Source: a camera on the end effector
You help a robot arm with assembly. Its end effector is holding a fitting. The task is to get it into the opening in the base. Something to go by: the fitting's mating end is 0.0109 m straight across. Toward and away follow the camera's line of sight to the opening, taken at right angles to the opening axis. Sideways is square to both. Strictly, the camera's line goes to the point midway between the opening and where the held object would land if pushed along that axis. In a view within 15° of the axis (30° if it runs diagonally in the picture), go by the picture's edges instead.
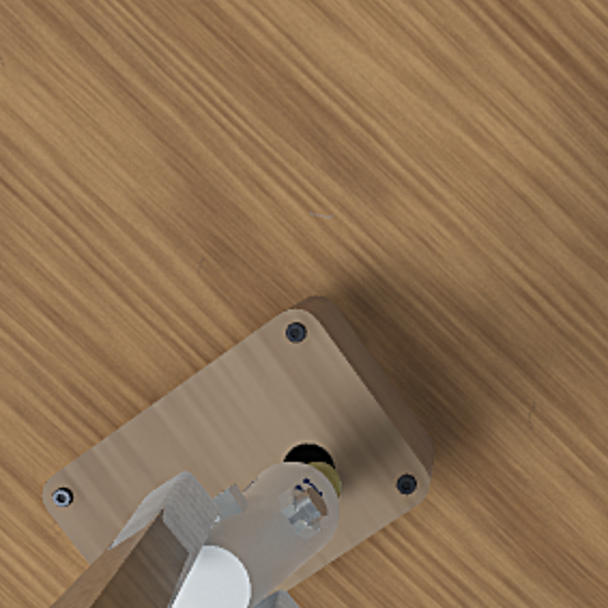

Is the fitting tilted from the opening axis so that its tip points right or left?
Right

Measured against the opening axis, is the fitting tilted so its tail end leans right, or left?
Left

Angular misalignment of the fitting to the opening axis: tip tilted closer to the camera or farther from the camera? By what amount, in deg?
Farther, 4 degrees

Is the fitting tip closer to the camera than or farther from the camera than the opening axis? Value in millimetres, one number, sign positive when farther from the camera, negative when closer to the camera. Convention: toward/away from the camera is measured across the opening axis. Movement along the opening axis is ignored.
1

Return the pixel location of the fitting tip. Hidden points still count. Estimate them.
(318, 485)

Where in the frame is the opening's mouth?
(308, 468)

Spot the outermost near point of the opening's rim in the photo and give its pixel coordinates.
(320, 448)

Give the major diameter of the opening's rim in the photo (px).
49 px

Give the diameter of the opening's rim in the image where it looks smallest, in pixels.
46 px

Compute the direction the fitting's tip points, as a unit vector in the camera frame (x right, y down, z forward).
[0.11, -0.02, 0.99]

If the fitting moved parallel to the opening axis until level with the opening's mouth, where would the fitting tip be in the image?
(320, 481)

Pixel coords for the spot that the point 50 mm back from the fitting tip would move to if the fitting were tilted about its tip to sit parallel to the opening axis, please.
(260, 591)
